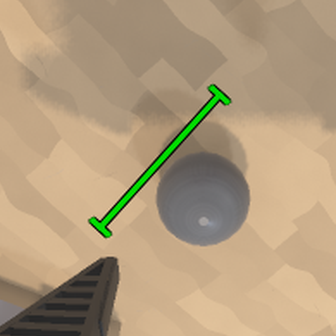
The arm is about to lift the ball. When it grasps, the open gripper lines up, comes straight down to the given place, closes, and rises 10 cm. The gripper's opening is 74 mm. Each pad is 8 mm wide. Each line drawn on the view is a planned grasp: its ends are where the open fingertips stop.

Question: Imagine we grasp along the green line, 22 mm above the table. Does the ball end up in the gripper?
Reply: No.
